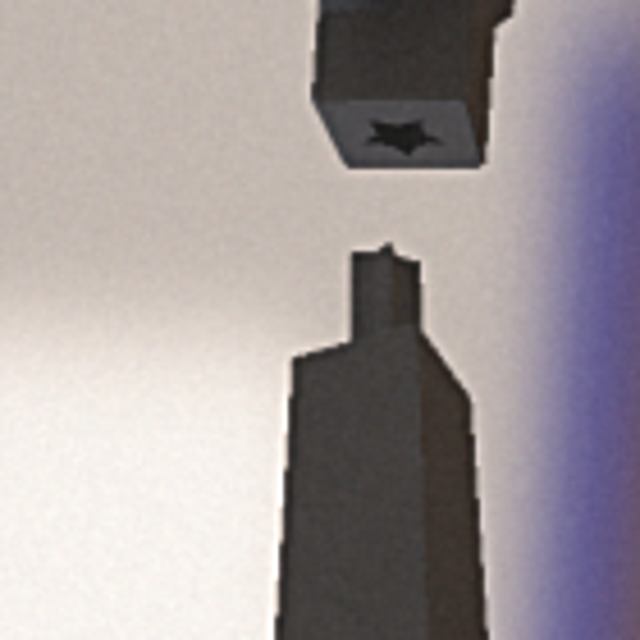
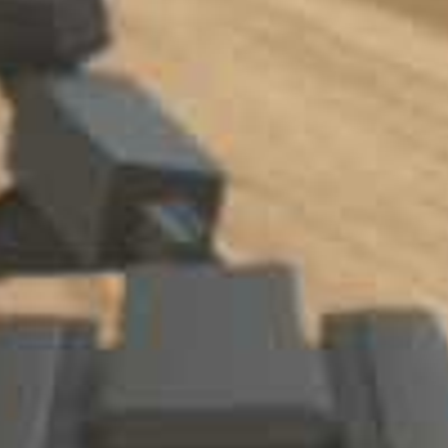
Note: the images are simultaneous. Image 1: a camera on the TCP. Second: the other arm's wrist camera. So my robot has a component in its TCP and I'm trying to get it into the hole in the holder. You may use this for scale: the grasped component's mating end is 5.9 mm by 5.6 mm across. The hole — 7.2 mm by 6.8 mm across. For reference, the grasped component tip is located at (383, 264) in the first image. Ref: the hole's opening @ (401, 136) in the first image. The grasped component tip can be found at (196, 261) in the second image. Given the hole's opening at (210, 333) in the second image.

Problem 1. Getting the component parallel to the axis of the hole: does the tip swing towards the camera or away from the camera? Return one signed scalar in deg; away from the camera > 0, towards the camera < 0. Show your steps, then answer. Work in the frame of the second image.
Tip at (196, 261)
50 mm back along its center line: (67, 121)
If it were straight, that would be at (195, 57)
The difference has a component of 54.8 px away from the camera
At about 8.28 px/mm, that's 54.8 / 8.28 = 6.6 mm
Its back end leans asin(6.6 / 50) = 8° that way, so its tip points towards the camera
Answer: 8

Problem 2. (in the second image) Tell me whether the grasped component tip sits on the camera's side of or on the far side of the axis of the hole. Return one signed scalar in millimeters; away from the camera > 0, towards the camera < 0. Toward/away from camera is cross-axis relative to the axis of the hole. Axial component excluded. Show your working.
The second image: tip at (196, 261), hole at (210, 333)
The first image: tip at (383, 264), hole at (401, 136)
Let g be the gap along the axis, d the offset away from the second image's camera, and s the offset to the right in the second image
s ≈ -1.1 mm
In the second image it looks 6.1 mm out along the axis: 0.51 g - 0.86 d - 0.01 s = 6.1
In the first image it looks 9.7 mm out along the axis: 0.91 g - 0.09 d + 0.4 s = 9.7
Solving: g = 11.1 mm, d = -0.5 mm
Answer: -0.5

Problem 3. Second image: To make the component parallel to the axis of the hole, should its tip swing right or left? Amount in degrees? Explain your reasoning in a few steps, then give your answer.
Tip at (196, 261)
50 mm back along its center line: (67, 121)
If it were straight, that would be at (195, 57)
The difference has a component of 128.9 px left
At about 8.72 px/mm, that's 128.9 / 8.72 = 14.8 mm
Its back end leans asin(14.8 / 50) = 17° that way, so its tip points right
Answer: 17° left

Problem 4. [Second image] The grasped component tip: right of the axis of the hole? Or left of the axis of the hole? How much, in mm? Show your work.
Tip at (196, 261), hole at (210, 333)
Gap along the axis ≈ 11.0 mm
Pushed straight in, it lands at (196, 327)
Its miss has a component of 13.9 px left
Scale that way ≈ 12.81 px/mm
Offset = 13.9 / 12.81 = 1.1 mm
Answer: 1.1 mm left

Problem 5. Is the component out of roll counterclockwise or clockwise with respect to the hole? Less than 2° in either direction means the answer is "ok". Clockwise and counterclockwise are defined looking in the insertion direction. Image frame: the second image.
counterclockwise

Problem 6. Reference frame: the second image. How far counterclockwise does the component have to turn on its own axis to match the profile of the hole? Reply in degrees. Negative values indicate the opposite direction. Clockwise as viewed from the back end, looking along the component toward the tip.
-15
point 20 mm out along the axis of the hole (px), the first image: (384, 377)
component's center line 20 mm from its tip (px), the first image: (384, 480)
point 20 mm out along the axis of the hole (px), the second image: (208, 220)
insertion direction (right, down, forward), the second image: [0.02, 0.52, -0.85]
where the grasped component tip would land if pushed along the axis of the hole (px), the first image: (392, 130)
